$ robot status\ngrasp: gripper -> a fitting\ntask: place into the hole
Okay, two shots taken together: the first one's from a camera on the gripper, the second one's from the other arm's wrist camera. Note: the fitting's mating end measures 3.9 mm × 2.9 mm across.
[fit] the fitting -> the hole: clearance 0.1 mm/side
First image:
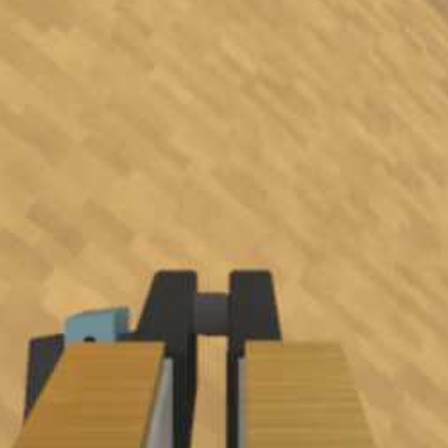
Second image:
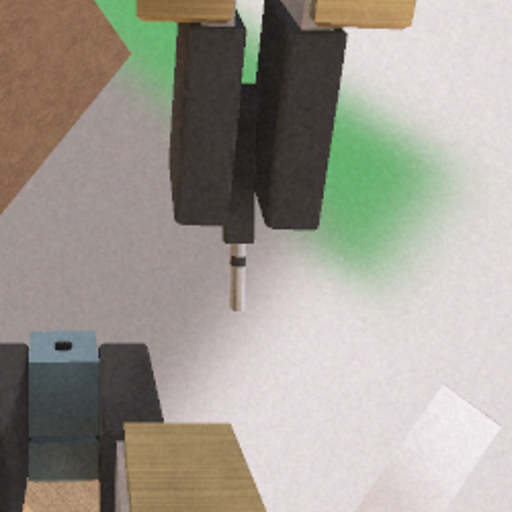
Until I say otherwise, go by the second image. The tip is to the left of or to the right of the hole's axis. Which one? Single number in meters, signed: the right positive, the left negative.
+0.0341

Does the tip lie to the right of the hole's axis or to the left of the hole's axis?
Right

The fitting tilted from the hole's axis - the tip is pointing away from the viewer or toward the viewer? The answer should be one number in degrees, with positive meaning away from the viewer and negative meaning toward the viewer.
-9

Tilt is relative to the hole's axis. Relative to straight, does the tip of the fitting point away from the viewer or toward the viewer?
toward

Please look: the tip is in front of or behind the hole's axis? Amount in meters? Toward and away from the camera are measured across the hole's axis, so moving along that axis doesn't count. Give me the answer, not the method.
Behind, 0.0068 m

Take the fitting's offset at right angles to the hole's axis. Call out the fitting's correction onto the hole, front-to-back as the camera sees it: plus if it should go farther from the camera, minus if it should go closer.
-6.8 mm

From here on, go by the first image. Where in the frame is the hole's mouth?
(89, 345)

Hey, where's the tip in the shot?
(219, 325)

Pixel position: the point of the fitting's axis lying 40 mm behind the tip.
(211, 314)

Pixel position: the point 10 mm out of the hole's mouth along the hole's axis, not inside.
(79, 351)

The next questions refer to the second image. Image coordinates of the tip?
(237, 309)

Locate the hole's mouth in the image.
(63, 345)

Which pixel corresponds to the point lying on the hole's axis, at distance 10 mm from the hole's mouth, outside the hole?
(63, 295)

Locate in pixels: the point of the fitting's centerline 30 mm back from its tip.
(238, 157)

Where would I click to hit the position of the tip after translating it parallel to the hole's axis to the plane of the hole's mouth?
(237, 338)

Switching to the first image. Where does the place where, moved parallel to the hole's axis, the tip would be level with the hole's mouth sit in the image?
(220, 323)

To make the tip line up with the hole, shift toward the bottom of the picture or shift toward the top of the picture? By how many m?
Down, 0.0055 m

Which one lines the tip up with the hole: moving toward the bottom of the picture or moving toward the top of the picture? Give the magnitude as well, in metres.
Down, 0.0055 m

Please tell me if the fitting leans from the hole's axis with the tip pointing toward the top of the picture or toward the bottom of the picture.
Down
